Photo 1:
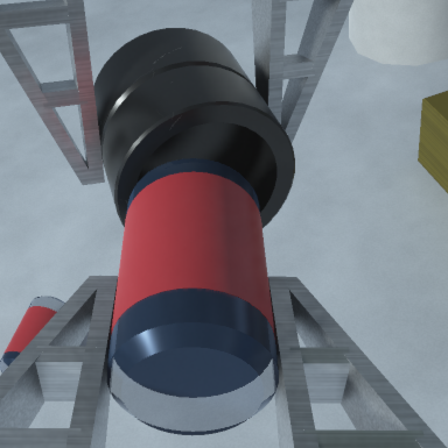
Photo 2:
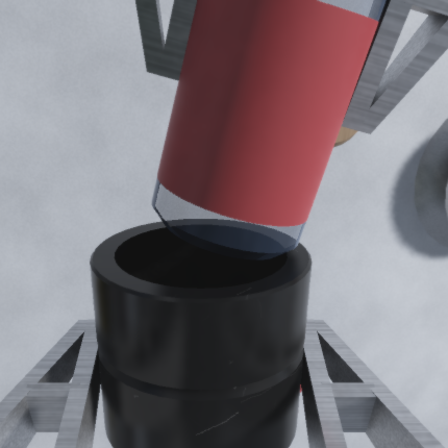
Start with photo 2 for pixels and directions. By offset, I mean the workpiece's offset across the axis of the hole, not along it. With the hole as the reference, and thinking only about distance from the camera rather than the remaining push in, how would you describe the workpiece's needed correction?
Closer to the camera
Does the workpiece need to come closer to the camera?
Yes.
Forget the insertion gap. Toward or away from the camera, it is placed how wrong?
Too far away from the camera
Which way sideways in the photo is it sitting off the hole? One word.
right
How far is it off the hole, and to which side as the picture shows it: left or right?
3 mm to the right
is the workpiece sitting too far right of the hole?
yes
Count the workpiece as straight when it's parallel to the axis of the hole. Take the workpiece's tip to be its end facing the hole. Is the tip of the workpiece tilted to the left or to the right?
The tip is tilted to the left.
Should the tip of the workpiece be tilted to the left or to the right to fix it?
The tip should be tilted to the right.
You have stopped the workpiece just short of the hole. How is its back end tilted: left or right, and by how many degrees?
Right, 15°
